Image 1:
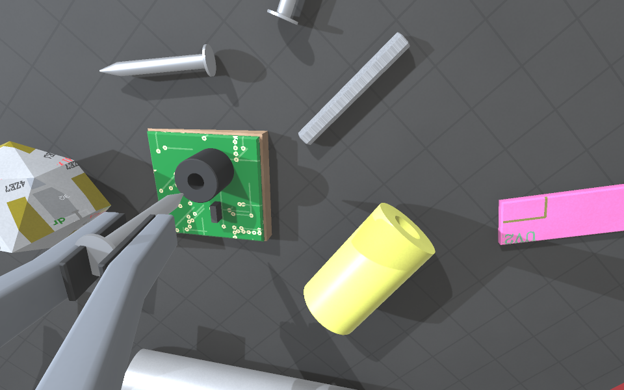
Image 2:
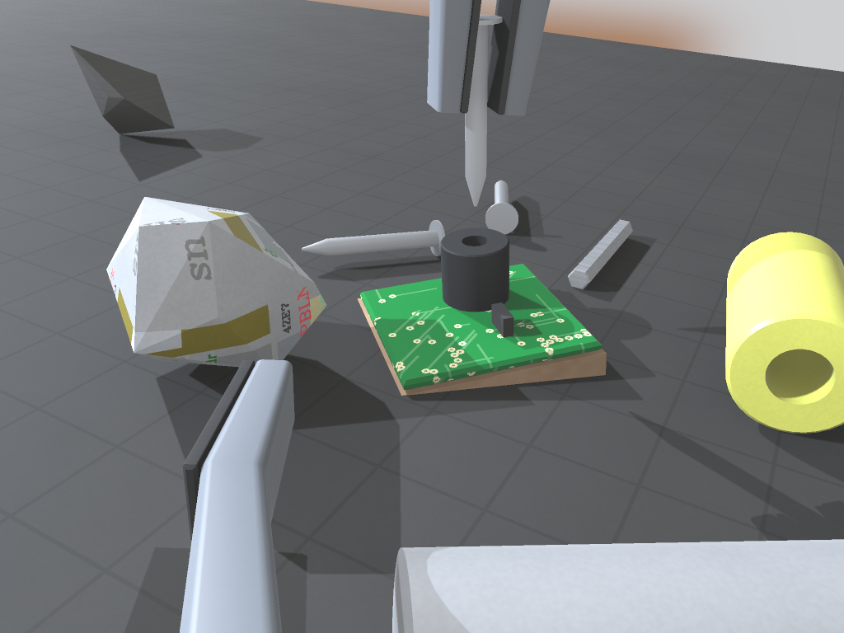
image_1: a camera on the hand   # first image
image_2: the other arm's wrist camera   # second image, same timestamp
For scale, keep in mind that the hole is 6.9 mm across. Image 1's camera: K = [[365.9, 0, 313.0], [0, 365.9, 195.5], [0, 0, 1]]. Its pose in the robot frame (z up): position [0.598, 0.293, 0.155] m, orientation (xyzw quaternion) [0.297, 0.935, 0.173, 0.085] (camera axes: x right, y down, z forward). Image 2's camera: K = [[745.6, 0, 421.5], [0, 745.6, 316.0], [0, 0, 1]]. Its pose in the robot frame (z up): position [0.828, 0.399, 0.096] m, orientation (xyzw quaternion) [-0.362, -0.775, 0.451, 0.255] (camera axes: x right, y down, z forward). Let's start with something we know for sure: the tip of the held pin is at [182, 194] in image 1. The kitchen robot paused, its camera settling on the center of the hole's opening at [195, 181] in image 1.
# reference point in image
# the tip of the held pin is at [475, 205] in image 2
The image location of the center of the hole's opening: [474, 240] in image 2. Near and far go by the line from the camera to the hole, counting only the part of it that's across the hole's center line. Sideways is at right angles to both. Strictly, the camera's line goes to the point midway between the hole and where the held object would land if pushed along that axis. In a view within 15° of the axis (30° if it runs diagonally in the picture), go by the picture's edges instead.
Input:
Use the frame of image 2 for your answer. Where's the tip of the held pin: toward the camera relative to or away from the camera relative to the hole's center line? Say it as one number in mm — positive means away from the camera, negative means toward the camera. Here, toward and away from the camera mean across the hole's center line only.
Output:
-1.2
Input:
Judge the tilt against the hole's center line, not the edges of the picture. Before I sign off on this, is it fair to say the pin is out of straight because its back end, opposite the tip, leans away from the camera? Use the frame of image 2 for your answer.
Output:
Yes
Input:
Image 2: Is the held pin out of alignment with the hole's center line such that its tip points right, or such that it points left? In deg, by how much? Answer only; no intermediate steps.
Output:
1° left
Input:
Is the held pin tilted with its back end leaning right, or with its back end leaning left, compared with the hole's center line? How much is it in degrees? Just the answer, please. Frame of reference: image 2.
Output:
1° right
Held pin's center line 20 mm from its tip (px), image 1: [152, 216]
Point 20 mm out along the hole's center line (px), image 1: [167, 201]
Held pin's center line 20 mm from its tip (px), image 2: [476, 128]
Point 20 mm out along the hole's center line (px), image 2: [473, 168]
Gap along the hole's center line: 10.3 mm
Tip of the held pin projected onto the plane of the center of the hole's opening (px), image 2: [476, 242]
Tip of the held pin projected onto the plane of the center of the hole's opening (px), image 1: [195, 184]
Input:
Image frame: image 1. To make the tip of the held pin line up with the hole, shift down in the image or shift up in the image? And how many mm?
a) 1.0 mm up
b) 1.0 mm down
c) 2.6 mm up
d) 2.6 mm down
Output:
a
